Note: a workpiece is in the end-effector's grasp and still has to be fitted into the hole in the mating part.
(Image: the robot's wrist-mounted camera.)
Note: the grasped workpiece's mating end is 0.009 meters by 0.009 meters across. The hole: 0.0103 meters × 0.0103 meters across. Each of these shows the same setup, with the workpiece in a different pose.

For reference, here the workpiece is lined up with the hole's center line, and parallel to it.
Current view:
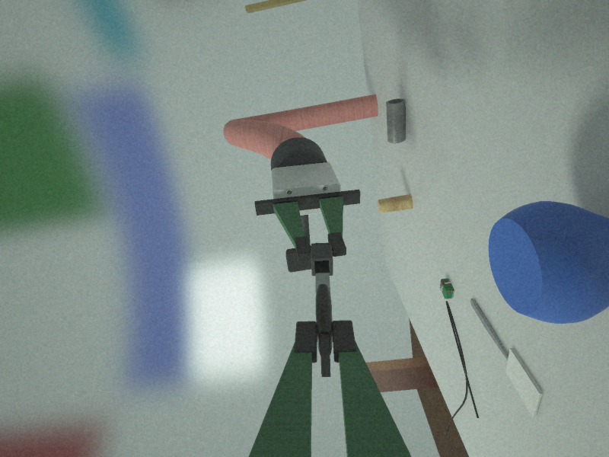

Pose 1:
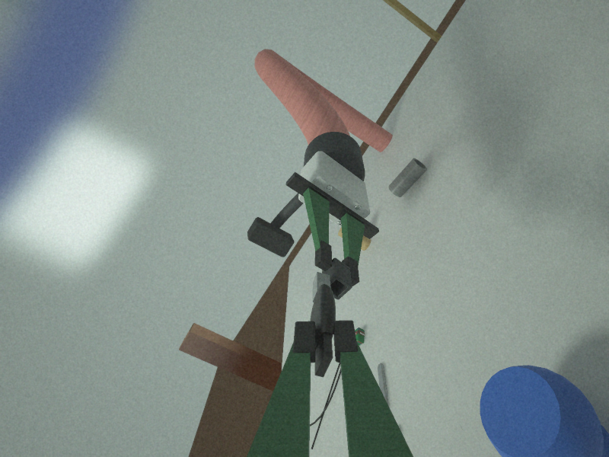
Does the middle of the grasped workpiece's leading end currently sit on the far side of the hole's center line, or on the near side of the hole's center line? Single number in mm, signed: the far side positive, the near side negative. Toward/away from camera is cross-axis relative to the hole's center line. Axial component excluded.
-9.4
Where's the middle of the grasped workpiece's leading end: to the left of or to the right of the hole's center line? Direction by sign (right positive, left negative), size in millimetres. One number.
-10.6
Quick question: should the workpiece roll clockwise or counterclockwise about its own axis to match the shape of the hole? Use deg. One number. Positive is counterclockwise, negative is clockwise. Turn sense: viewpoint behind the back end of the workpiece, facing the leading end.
-21
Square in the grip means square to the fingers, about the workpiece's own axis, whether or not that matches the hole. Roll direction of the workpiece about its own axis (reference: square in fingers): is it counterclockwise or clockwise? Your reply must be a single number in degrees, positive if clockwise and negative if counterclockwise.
20
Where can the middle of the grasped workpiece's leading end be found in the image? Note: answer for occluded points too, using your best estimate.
(321, 278)
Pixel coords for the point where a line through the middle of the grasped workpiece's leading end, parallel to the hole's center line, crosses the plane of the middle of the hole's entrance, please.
(321, 277)

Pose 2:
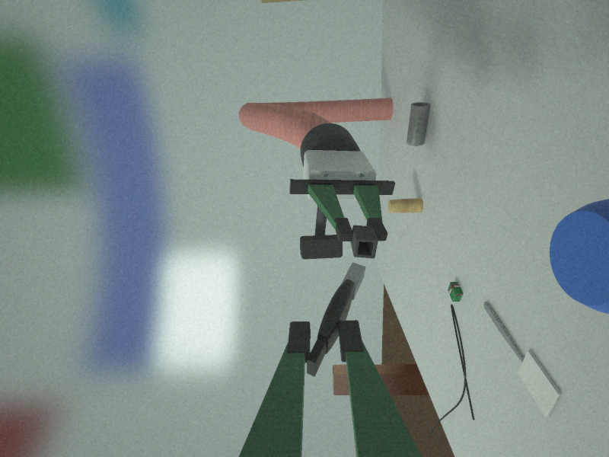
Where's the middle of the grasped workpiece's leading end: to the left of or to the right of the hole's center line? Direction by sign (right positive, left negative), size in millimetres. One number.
-8.2
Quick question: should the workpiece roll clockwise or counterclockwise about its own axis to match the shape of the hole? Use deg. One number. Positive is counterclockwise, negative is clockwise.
-1
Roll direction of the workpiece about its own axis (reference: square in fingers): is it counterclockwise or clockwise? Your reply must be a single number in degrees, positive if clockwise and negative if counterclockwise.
4
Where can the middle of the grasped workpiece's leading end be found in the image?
(358, 269)
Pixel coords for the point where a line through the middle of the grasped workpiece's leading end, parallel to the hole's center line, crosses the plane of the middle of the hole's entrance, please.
(354, 250)

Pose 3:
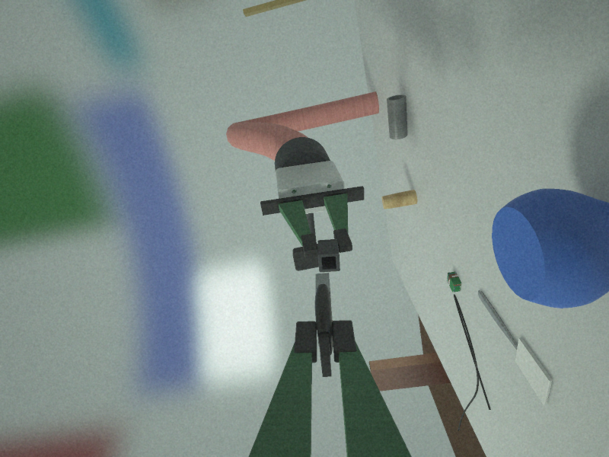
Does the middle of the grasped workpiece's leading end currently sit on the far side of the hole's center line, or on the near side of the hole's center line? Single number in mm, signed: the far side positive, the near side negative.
0.2
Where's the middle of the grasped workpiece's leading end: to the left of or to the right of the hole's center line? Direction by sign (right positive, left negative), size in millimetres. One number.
-5.1
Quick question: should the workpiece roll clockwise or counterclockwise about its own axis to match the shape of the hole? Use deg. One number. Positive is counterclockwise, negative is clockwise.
-1
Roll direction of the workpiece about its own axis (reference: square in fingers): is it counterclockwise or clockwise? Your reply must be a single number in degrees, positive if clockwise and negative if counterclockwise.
-3
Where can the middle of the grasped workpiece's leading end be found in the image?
(322, 278)
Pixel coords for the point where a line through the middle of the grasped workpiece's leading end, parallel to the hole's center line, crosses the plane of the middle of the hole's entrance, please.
(322, 263)
